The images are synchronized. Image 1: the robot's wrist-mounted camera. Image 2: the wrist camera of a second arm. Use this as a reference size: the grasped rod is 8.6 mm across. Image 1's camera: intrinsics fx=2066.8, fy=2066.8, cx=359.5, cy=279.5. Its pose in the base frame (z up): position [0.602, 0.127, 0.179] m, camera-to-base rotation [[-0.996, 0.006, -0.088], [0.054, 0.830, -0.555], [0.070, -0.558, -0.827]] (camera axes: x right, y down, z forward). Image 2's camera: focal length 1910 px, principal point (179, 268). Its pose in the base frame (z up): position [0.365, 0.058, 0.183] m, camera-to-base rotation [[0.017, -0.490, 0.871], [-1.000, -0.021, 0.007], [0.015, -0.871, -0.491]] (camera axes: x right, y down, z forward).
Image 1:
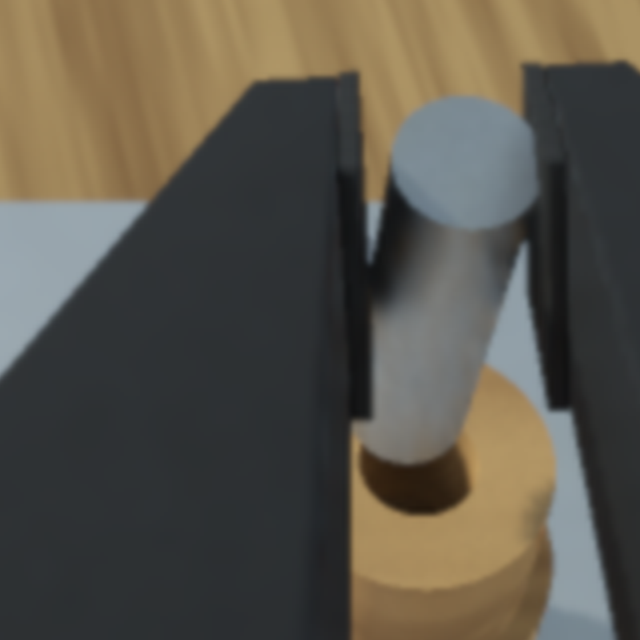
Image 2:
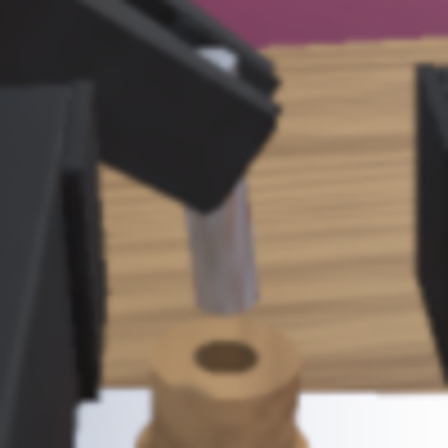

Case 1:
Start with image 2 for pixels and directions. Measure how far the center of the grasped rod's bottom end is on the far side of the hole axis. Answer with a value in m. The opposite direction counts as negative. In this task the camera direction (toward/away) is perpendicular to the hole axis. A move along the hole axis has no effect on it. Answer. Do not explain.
0.0017
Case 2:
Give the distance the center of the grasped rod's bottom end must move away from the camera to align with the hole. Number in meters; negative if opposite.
-0.0017
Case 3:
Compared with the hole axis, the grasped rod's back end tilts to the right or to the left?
Left
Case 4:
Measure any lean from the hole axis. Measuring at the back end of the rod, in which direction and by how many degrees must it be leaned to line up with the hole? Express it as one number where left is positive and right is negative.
-7°
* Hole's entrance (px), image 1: (418, 462)
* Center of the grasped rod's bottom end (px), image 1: (406, 406)
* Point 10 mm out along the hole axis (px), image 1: (432, 393)
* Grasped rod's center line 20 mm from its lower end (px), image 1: (438, 278)
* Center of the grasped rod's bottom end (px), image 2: (227, 298)
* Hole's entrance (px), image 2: (225, 357)
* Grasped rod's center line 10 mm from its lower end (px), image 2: (220, 233)
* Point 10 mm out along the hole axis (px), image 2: (227, 293)
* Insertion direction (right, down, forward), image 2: [-0.01, 0.87, 0.49]
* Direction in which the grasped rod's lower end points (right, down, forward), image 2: [0.11, 0.87, 0.49]
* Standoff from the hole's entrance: 0.0082 m
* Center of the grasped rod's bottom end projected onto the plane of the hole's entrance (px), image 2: (225, 350)
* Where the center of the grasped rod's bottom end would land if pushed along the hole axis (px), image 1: (396, 462)
